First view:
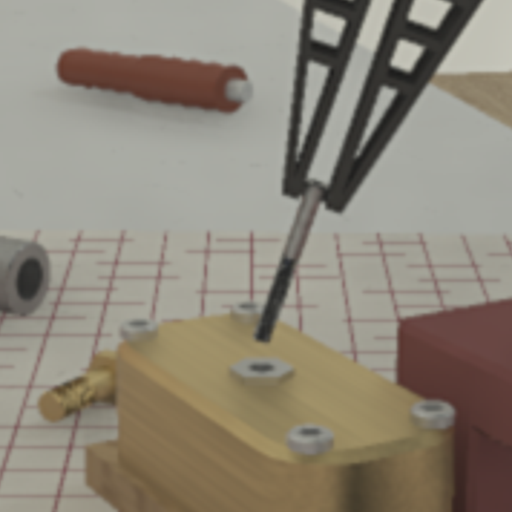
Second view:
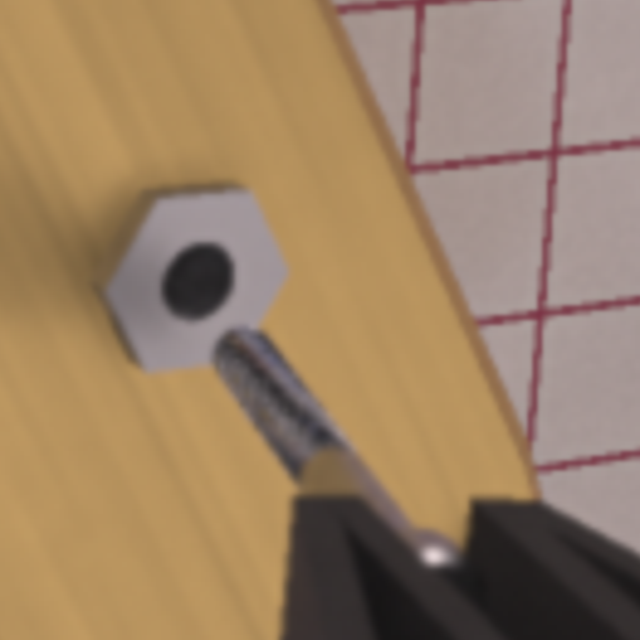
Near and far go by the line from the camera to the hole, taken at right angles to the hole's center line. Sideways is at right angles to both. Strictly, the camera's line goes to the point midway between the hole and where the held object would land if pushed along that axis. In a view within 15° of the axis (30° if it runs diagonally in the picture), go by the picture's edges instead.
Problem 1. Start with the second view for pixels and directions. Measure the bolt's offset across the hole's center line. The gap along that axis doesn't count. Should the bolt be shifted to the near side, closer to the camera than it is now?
Yes
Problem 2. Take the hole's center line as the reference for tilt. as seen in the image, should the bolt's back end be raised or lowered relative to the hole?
it should be raised.
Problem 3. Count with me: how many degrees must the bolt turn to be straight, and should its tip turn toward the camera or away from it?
15 degrees, toward the camera.
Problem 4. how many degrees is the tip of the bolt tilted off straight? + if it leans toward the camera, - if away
-15°
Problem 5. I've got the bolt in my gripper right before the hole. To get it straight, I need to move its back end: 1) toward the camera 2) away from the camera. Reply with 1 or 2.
2
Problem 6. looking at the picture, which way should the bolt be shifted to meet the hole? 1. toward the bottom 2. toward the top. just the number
2
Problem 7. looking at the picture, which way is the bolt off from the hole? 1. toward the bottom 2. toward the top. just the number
1
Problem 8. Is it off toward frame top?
No
